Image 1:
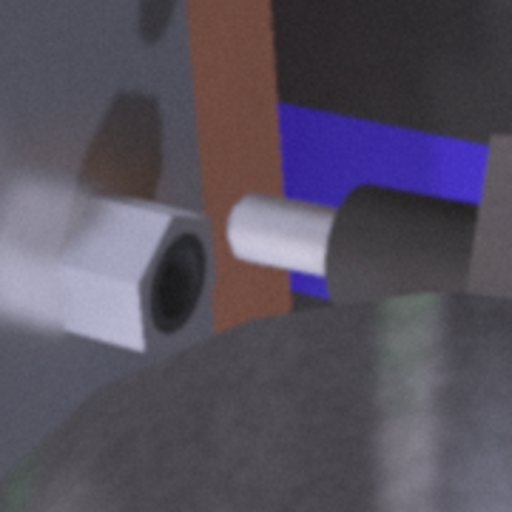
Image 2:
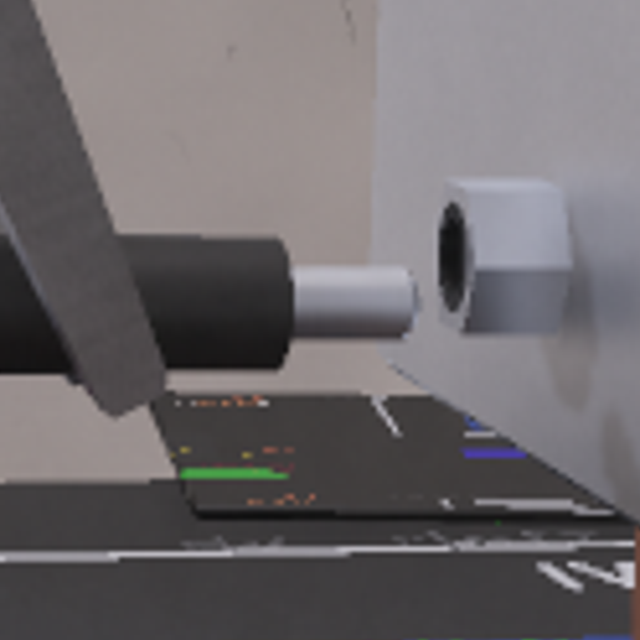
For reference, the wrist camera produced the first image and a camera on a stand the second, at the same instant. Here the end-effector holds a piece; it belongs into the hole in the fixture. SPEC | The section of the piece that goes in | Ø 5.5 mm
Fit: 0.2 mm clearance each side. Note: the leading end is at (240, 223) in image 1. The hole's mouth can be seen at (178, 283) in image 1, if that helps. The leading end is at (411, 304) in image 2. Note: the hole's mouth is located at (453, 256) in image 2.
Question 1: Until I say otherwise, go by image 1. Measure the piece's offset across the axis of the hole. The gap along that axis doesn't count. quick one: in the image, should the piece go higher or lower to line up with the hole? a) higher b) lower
b

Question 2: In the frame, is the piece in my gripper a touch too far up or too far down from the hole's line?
up

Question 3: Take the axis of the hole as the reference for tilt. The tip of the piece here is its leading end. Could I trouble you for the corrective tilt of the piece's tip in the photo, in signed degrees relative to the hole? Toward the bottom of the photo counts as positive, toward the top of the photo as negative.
-2°

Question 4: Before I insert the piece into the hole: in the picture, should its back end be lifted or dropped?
Dropped

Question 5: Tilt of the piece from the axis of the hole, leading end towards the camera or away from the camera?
away
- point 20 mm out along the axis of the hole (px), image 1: (392, 339)
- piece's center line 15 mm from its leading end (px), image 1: (401, 255)
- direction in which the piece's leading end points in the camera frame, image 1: [-0.89, -0.12, 0.44]
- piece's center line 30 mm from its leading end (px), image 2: (29, 304)
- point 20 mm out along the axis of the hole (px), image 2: (201, 257)
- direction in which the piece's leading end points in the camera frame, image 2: [0.94, -0.01, 0.33]
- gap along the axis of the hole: 4.7 mm
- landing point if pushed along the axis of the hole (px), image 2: (470, 303)
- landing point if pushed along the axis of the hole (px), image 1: (191, 211)

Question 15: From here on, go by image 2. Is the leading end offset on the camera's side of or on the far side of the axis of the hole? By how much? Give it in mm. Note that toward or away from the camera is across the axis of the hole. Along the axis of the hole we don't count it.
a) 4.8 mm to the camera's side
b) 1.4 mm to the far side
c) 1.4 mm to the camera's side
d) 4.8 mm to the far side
a
